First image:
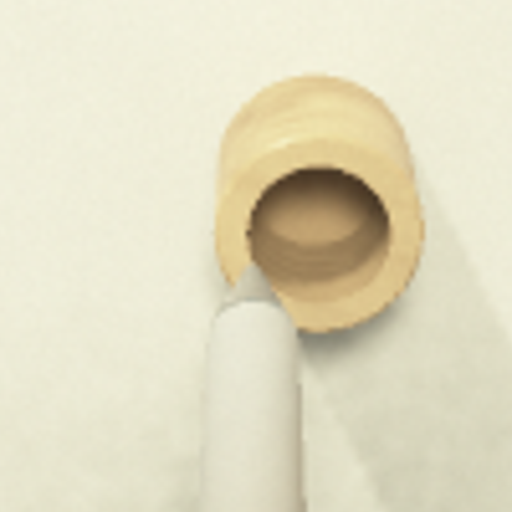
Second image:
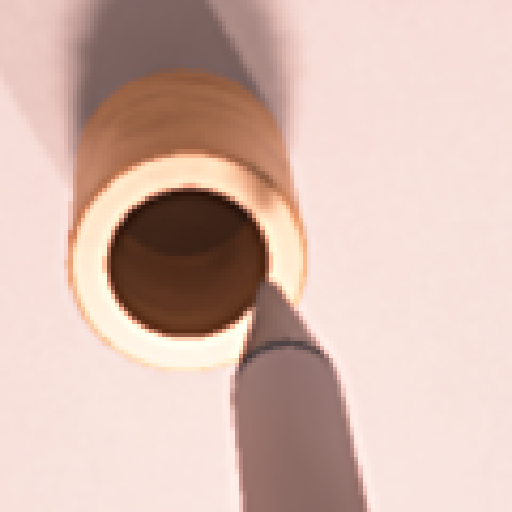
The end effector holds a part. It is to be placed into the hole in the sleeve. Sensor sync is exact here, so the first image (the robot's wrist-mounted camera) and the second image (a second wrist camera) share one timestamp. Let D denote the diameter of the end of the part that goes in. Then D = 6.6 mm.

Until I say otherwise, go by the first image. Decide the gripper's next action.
Move the part 5 mm right. Then guide it straight in.
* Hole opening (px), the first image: (319, 235)
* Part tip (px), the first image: (252, 272)
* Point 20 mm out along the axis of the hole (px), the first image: (325, 320)
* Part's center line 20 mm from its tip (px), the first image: (252, 363)
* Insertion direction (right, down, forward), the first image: [0.02, -0.32, 0.95]
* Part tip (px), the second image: (269, 288)
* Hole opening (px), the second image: (188, 263)
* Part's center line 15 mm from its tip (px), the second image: (285, 388)
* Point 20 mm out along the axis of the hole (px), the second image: (196, 392)
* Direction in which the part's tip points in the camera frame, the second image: [-0.06, -0.27, 0.96]
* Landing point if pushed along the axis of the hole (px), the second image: (263, 249)
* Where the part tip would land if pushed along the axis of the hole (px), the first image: (252, 244)
